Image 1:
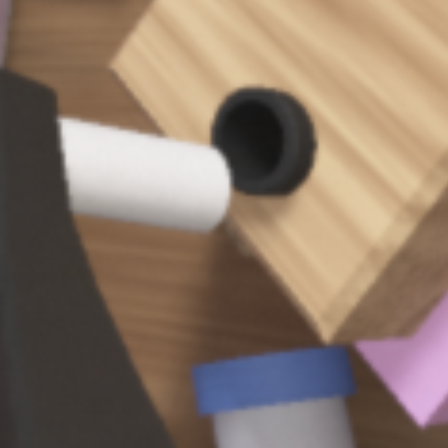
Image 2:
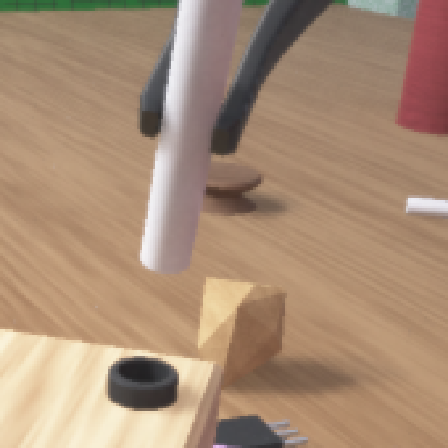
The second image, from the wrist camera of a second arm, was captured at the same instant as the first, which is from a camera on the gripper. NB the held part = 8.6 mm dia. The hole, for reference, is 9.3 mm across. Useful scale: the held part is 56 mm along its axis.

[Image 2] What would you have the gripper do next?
Tilt the held part's rear end 4° left and 15° to the far side, pivoting on its tip. Shift the held part 2.3 mm left and 7.9 mm to the near side. Then slide it straight in.
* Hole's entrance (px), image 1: (251,139)
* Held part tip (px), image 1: (202,189)
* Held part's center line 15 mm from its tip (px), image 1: (87,168)
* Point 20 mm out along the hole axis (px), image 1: (150,125)
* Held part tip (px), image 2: (165,259)
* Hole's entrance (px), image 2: (143,371)
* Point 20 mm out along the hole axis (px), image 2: (151,263)
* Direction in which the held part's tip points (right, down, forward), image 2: [-0.09, 0.69, 0.72]
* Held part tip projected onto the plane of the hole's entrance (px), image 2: (157,352)
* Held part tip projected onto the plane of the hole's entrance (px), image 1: (292,196)

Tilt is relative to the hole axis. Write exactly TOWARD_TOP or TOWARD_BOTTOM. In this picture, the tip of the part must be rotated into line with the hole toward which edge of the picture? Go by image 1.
TOWARD_TOP
